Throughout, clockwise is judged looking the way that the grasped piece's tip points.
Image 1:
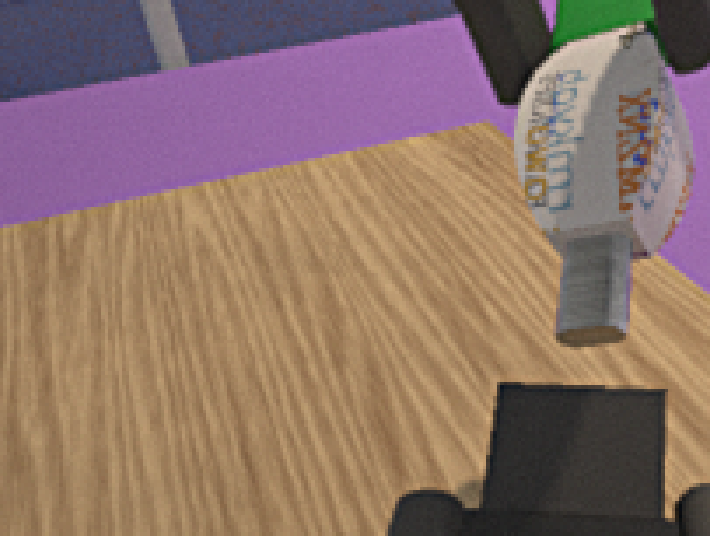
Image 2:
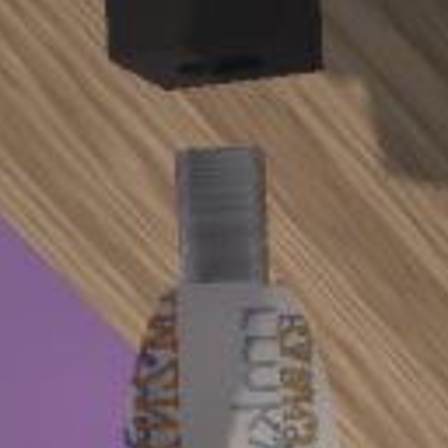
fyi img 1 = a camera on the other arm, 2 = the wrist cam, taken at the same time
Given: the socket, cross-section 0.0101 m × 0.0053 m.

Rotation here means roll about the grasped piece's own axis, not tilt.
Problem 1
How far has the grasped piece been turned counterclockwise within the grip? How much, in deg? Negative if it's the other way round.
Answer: 0
